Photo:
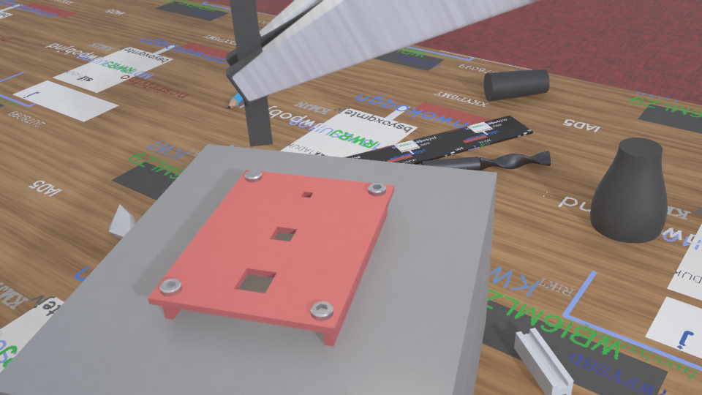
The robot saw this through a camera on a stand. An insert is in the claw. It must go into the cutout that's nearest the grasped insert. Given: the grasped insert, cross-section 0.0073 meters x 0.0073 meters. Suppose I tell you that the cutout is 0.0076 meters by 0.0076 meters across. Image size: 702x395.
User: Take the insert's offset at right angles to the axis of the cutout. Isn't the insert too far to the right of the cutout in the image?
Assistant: No
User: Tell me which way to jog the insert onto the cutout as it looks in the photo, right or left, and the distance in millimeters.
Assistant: Right, 4 millimeters
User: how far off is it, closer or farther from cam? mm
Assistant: farther, 1 mm
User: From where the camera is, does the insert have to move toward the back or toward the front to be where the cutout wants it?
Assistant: front
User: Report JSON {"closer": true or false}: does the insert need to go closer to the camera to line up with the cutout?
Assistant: {"closer": true}
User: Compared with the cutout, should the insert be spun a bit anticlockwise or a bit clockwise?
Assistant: clockwise
